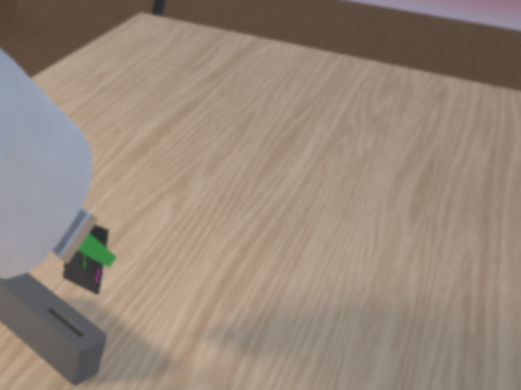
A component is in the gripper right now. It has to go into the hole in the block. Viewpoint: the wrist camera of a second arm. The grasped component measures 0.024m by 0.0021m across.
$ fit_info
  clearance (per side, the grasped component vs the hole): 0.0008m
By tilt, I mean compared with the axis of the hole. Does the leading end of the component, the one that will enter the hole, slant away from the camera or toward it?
toward
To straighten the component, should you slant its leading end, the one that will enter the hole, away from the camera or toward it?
away
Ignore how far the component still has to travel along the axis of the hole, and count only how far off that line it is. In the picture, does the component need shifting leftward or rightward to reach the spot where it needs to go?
It needs shifting leftward.
